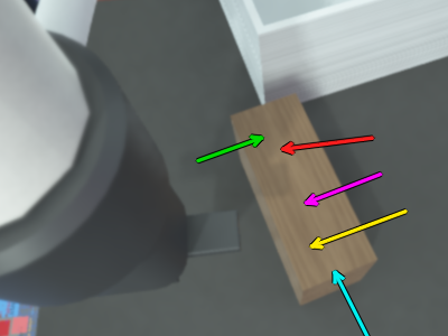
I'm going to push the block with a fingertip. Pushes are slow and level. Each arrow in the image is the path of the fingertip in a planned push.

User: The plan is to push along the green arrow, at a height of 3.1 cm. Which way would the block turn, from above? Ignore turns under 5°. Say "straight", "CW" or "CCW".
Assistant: CW
